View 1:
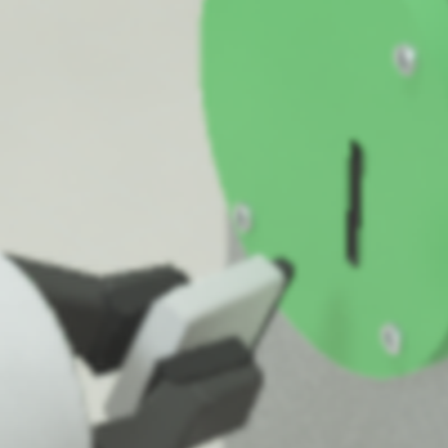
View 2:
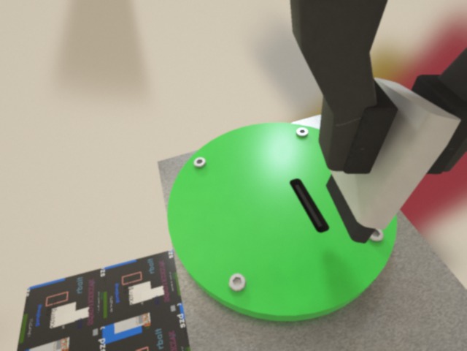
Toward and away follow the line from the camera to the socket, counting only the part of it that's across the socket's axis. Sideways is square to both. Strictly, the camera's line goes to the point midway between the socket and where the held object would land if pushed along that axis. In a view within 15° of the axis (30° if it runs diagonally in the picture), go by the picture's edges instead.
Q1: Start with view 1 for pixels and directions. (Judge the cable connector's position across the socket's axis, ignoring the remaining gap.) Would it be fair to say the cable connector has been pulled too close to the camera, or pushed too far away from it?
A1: pushed
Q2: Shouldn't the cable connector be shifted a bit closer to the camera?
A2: Yes
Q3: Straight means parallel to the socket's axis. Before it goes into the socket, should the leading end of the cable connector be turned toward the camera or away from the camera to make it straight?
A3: toward
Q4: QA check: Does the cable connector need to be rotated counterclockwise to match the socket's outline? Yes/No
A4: Yes
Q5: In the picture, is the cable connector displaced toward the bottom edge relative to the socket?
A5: Yes
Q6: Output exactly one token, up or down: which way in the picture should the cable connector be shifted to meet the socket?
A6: up
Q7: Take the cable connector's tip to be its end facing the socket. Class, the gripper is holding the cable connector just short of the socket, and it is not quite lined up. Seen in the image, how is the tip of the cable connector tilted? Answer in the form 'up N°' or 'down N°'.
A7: up 4°
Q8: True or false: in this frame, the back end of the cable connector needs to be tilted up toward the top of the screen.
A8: True
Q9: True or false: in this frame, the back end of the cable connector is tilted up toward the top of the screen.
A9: False
